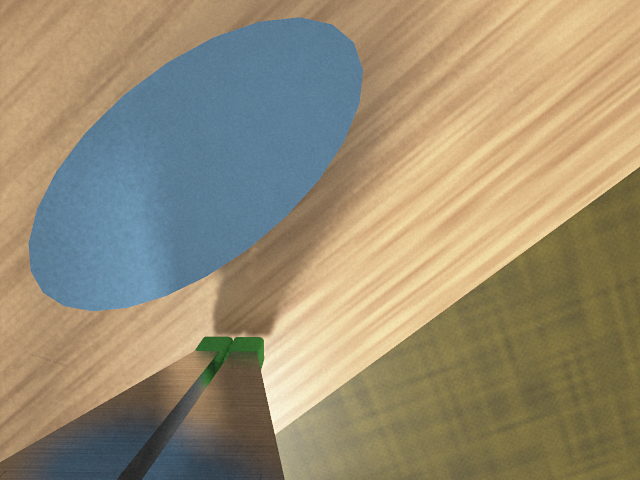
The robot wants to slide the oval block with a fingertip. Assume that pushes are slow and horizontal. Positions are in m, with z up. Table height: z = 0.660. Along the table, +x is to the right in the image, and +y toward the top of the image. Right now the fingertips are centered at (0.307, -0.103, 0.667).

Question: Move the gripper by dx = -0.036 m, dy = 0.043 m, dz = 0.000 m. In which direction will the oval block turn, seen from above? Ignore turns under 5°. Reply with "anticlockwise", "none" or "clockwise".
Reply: clockwise
